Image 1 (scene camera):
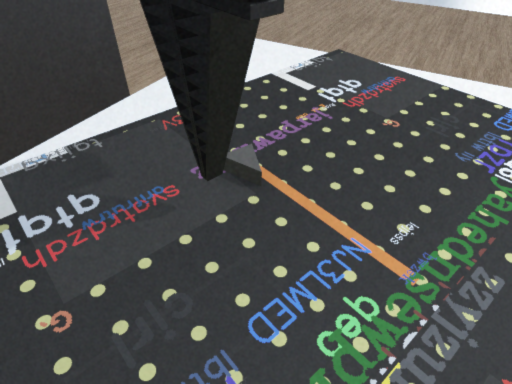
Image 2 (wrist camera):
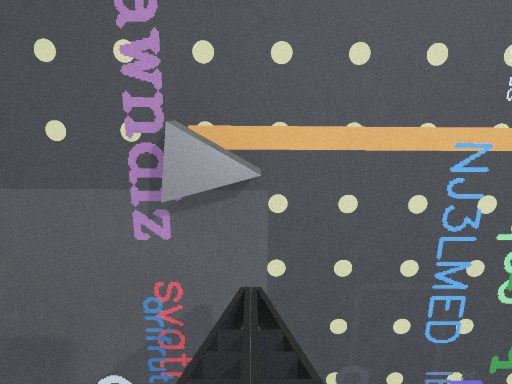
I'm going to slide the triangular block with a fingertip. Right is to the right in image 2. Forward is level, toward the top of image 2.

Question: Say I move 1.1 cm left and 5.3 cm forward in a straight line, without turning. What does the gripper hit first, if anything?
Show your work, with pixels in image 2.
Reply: Path of the gripper's tip: [250, 302] to [215, 158]
Height above the table: 3.2 cm to 3.2 cm
Nothing is in the way.
Answer: Nothing
